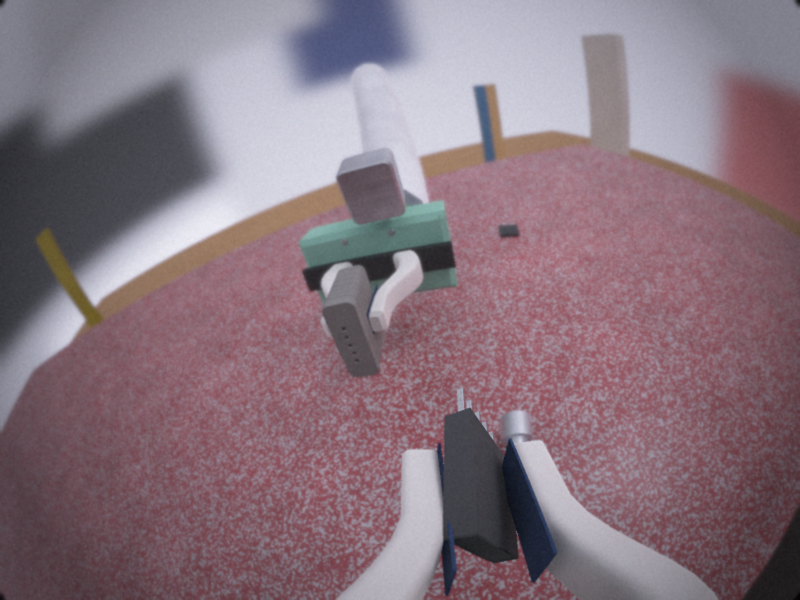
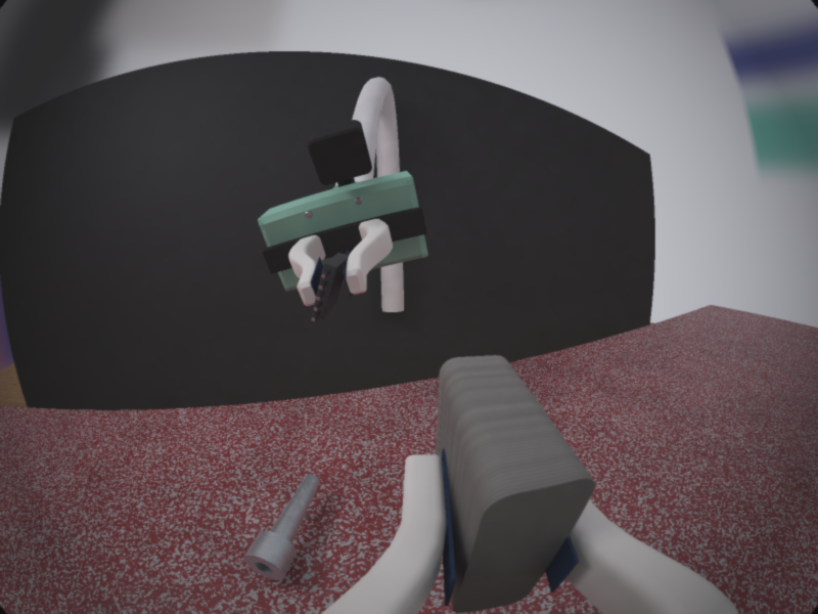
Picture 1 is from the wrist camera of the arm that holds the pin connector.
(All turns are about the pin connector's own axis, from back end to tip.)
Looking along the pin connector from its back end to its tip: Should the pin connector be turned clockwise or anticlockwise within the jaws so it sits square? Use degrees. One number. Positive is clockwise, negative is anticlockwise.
31.0
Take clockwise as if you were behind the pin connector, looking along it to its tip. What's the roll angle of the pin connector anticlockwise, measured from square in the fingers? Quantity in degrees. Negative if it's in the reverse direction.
31.0
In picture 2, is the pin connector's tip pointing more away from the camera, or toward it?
Toward
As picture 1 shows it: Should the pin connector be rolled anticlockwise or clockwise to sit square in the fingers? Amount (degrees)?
Clockwise, 31.0°
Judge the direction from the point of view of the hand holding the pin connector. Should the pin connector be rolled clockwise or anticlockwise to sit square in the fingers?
Clockwise
